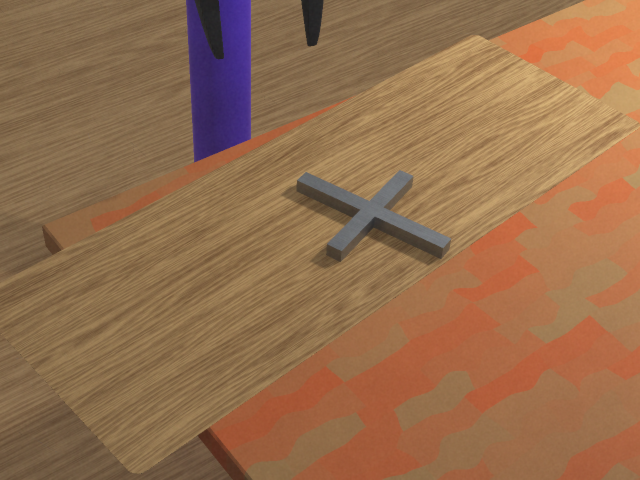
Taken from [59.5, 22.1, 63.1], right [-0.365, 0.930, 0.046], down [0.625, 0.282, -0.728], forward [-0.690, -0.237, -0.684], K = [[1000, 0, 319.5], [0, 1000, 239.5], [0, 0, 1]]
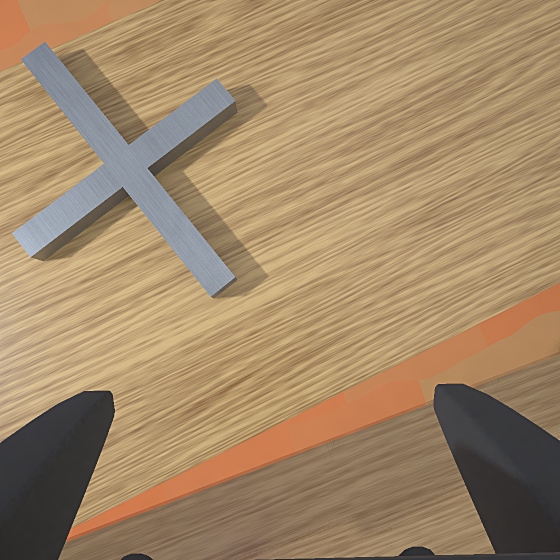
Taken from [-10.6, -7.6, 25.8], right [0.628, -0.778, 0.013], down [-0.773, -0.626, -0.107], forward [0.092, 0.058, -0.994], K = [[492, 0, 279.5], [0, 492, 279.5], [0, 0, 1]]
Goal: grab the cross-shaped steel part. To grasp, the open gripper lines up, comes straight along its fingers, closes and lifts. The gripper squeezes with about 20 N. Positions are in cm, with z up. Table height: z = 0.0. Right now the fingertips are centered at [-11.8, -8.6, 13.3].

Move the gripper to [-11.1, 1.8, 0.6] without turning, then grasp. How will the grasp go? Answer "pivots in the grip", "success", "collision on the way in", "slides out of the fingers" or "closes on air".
collision on the way in
